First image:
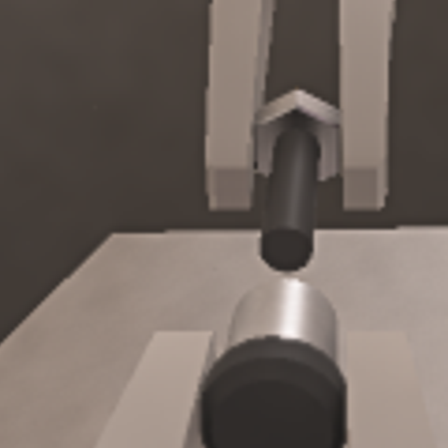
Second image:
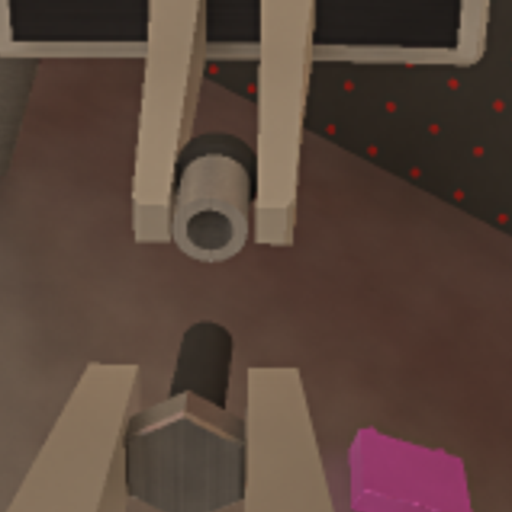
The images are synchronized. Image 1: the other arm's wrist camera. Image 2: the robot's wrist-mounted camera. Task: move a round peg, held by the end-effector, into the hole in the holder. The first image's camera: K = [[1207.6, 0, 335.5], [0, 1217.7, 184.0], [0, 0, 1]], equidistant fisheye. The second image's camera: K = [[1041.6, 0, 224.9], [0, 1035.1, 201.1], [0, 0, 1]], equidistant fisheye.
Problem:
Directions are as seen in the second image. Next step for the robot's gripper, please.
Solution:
Tilt the round peg's back end 11.5° further from the camera, pivoting on its tip. Move the round peg 2 mm to the left and 2 mm nearer to the camera. Then guide it straight in.
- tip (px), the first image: (285, 250)
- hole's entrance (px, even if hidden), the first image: (284, 328)
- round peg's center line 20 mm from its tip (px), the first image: (293, 177)
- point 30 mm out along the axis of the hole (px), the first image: (296, 234)
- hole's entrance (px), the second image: (209, 230)
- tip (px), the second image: (207, 344)
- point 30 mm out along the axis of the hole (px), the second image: (196, 336)
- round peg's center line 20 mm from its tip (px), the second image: (195, 411)
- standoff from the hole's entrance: 29 mm
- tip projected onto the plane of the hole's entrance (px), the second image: (218, 241)
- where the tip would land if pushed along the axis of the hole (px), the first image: (272, 344)
